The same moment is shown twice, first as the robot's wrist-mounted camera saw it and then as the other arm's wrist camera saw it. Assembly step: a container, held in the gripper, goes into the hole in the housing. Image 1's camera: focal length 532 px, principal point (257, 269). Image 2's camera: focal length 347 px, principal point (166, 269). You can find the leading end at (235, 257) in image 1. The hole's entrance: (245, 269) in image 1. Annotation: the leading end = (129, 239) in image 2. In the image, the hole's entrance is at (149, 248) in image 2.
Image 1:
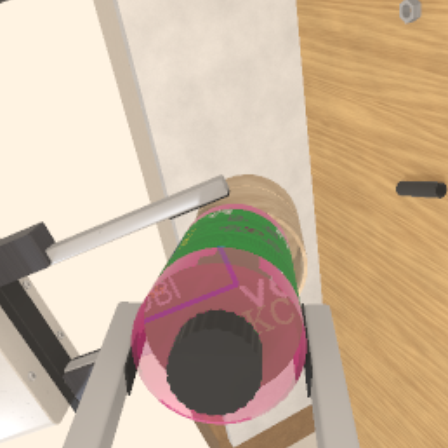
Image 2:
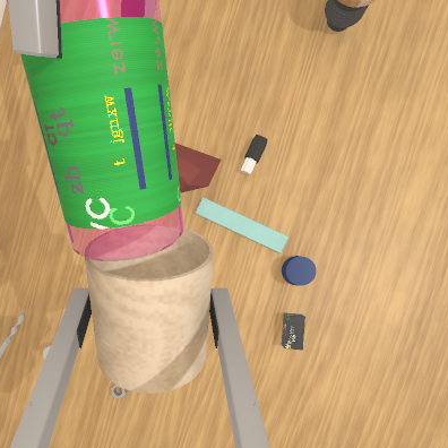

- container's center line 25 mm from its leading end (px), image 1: (232, 275)
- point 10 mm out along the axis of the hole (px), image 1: (244, 279)
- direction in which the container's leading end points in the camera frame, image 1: [0.01, -0.29, 0.96]
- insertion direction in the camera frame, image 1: [0.00, -0.41, 0.91]
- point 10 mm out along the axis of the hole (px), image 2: (148, 226)
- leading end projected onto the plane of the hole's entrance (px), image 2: (129, 249)
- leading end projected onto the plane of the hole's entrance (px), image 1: (236, 253)

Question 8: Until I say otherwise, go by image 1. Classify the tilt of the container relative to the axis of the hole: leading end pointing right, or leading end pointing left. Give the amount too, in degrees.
1 degree right

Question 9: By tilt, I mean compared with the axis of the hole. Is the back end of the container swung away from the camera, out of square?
No

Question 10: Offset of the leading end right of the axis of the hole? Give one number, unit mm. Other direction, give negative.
-4.4

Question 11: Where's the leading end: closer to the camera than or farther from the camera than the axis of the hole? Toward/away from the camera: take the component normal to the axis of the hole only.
closer

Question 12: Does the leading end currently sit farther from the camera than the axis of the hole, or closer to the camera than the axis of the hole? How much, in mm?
7.0 mm closer

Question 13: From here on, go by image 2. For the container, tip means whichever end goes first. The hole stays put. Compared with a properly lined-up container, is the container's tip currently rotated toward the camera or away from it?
The tip is rotated 3° toward the camera.
